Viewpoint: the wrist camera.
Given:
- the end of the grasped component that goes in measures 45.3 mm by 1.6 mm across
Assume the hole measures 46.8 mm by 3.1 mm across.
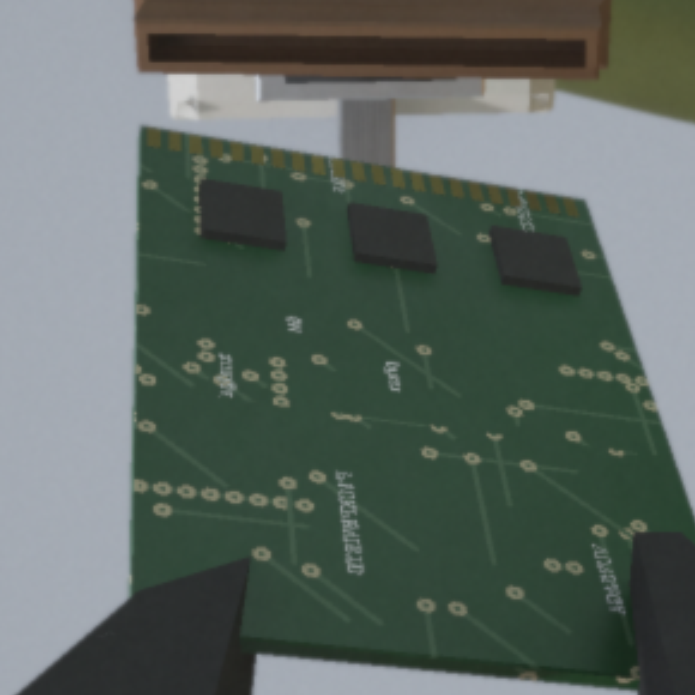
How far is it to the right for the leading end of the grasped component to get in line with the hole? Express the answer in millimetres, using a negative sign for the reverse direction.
-2.3

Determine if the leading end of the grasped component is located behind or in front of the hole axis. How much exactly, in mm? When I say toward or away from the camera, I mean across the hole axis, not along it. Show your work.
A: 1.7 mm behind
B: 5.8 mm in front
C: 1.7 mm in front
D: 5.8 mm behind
Tip at [368, 169], hole at [367, 50]
Gap along the axis ≈ 18.8 mm
Pushed straight in, it lands at [378, 105]
Its miss has a component of 51.8 px away from the viewer
Scale that way ≈ 8.99 px/mm
Offset = 51.8 / 8.99 = 5.8 mm
Answer: D

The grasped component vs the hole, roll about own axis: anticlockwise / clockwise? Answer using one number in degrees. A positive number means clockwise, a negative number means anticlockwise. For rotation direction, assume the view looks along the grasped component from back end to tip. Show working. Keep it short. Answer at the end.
Across its tip, its midline runs from [142, 131] to [579, 204]
Matched to the hole, that would run from [141, 180] to [589, 158]
So it's rolled about 14° clockwise
Answer: 14

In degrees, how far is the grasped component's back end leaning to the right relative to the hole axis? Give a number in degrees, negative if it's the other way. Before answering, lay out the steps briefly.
Tip at [368, 169]
50 mm back along its center line: [424, 498]
If it were straight, that would be at [327, 411]
The difference has a component of 113.5 px to the right
At about 13.08 px/mm, that's 113.5 / 13.08 = 8.7 mm
Its back end leans asin(8.7 / 50) = 10° that way, so its tip points to the left
Answer: 10

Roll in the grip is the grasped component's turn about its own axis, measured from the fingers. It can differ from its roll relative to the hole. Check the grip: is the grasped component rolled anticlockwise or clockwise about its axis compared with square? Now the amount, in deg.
14° clockwise

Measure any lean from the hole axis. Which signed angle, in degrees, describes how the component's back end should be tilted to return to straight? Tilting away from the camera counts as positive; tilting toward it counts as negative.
-8°

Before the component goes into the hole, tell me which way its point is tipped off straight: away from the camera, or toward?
Toward
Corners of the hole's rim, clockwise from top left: [147, 33], [587, 39], [586, 68], [149, 61]
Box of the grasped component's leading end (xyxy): [141, 124, 582, 211]
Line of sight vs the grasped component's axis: 31°
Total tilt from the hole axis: 13°
